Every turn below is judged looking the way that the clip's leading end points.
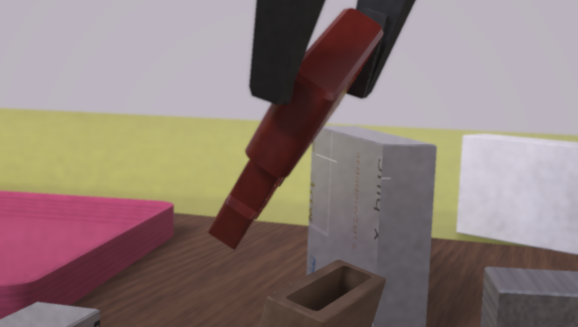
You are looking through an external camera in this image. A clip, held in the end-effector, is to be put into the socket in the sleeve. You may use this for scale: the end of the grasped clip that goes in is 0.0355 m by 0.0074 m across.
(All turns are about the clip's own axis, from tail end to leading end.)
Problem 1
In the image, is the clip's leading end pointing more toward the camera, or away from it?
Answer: Away

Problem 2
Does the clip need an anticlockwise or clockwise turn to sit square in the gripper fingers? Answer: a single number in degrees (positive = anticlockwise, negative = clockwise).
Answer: -16

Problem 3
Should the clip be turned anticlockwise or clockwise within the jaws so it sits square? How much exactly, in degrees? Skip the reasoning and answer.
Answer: Clockwise, 16°
